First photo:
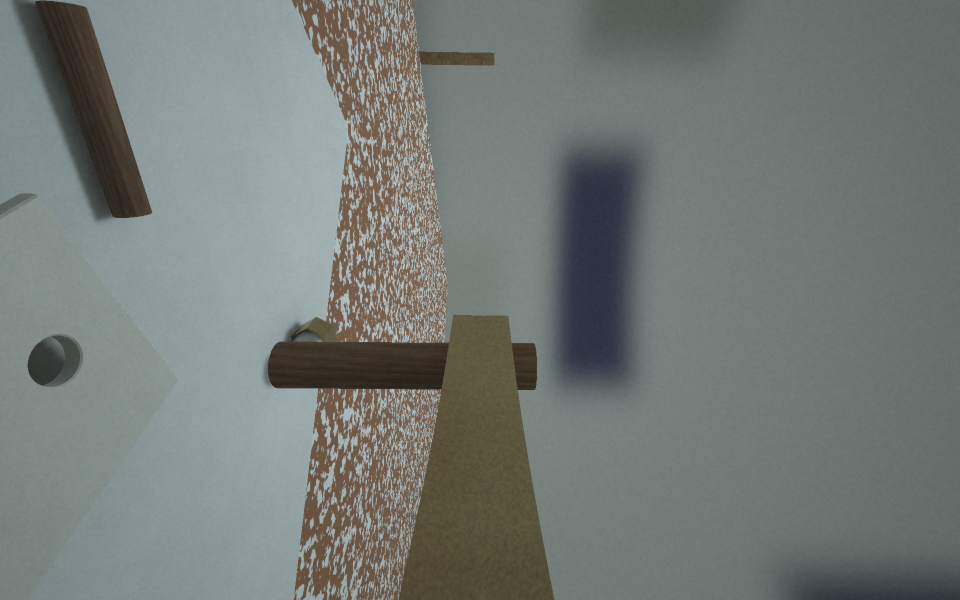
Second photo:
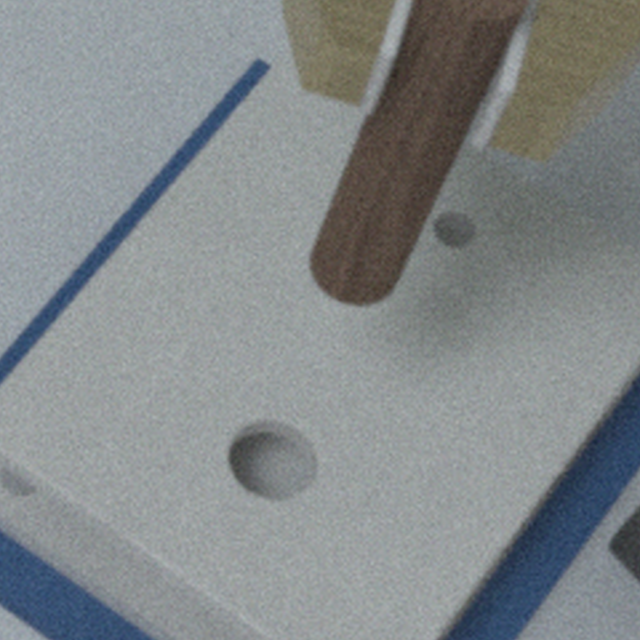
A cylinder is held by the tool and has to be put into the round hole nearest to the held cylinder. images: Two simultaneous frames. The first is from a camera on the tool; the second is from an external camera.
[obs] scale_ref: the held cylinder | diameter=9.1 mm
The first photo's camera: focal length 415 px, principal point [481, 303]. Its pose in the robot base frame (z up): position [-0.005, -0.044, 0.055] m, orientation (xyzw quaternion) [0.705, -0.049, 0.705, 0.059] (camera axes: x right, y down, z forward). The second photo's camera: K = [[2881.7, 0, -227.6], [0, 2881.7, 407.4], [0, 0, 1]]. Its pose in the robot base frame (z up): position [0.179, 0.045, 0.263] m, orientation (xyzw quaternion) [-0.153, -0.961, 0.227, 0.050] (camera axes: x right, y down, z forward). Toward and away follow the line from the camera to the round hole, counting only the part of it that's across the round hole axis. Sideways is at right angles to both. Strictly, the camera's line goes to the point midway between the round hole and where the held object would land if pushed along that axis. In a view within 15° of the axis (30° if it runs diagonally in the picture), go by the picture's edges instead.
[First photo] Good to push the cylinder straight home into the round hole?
Yes. It's lined up and straight, so guide it straight in.
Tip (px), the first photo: [279, 364]
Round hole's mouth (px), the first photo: [57, 361]
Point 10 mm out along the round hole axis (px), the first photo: [108, 361]
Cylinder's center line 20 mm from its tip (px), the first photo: [381, 365]
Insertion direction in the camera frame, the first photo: [-1.00, -0.01, 0.00]
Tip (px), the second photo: [354, 266]
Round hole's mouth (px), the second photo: [273, 458]
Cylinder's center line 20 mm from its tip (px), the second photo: [400, 160]
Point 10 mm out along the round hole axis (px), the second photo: [290, 418]
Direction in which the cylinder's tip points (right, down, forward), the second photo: [-0.03, 0.44, 0.90]
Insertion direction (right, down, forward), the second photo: [-0.03, 0.45, 0.89]
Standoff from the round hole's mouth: 44 mm
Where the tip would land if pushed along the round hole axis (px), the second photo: [274, 457]
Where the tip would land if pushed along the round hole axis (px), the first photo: [56, 361]
